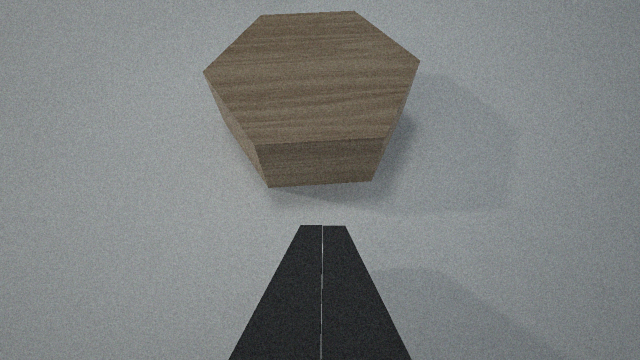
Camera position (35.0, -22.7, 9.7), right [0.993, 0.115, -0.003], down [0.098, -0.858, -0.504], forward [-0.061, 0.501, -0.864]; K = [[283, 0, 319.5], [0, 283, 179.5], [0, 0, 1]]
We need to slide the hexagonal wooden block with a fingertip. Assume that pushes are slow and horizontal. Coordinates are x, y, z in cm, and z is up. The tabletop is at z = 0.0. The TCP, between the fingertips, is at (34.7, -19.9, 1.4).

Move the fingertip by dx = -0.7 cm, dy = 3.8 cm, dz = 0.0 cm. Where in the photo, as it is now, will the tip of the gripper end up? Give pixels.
(315, 137)

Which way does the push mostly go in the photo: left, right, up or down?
up

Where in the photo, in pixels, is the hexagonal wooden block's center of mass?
(313, 94)

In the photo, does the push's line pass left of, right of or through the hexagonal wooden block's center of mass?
Through it

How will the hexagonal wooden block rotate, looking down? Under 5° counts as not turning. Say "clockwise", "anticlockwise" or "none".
none
